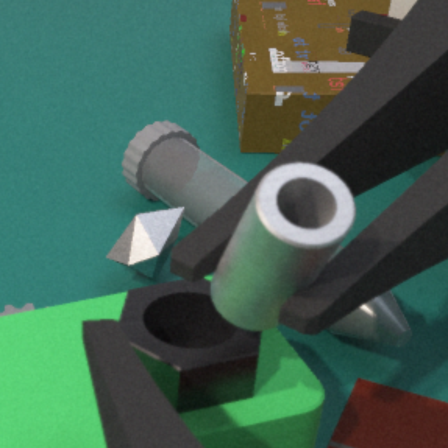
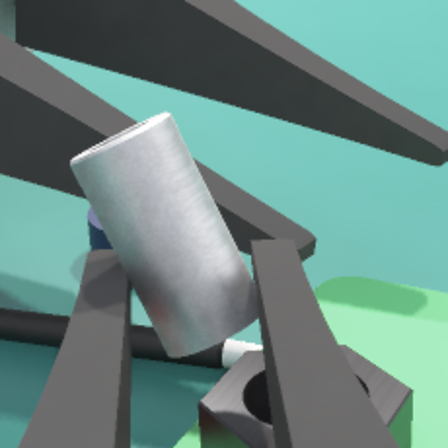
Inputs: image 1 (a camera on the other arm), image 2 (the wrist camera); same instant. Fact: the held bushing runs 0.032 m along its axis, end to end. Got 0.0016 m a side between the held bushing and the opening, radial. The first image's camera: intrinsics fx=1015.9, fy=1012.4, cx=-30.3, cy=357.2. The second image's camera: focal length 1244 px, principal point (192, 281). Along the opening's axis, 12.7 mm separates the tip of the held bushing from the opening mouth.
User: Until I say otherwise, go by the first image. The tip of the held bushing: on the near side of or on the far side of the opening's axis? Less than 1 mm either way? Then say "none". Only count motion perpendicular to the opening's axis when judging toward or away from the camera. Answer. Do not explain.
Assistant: near side
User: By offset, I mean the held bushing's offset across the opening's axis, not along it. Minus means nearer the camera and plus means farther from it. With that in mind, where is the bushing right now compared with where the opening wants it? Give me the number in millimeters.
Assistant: -7 mm
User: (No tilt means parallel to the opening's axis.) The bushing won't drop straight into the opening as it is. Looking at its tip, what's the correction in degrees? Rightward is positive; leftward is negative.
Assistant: +11°
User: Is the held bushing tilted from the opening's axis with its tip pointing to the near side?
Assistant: no
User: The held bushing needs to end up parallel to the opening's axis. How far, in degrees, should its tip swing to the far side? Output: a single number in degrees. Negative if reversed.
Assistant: -26
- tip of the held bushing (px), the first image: (252, 292)
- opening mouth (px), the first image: (190, 319)
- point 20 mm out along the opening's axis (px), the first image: (197, 236)
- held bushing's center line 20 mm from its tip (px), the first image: (284, 239)
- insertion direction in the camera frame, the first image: [0.07, 0.78, 0.63]
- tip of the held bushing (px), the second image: (216, 330)
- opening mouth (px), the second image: (305, 394)
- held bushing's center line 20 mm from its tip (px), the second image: (155, 209)
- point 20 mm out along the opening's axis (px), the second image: (304, 279)
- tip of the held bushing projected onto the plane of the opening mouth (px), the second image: (220, 401)
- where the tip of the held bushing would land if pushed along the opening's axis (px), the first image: (245, 344)
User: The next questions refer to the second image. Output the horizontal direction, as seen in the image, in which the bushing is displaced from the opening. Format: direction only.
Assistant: left
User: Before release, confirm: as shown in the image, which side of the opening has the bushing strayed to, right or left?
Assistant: Left
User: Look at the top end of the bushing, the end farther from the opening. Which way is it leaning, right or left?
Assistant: Left
